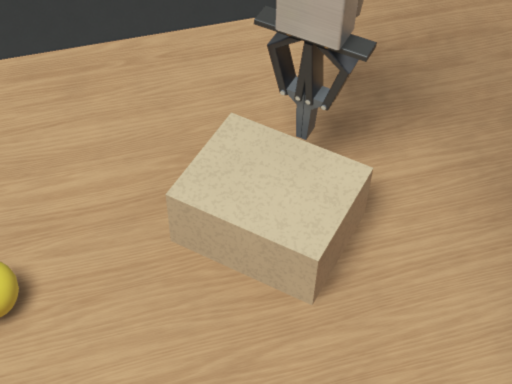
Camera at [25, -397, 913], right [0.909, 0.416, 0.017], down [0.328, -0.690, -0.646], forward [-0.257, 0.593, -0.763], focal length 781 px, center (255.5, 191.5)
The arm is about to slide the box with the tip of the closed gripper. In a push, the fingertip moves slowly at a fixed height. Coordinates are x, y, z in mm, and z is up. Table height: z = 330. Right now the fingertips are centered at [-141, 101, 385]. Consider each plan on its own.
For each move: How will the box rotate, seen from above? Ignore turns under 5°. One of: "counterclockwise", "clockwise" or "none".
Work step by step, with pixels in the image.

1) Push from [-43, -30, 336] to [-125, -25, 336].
Center of mass: [270, 205]
Path: [349, 303] to [265, 266]
Looking along the push, its line passes 45 mm left of the center of mass.
Pushing on the left turns it clockwise.
Answer: clockwise

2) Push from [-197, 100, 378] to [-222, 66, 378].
Center of mass: [270, 205]
Path: [251, 119] to [212, 134]
Looking along the push, its line passes 92 mm right of the center of mass.
Pushing on the right turns it counterclockwise.
Answer: counterclockwise
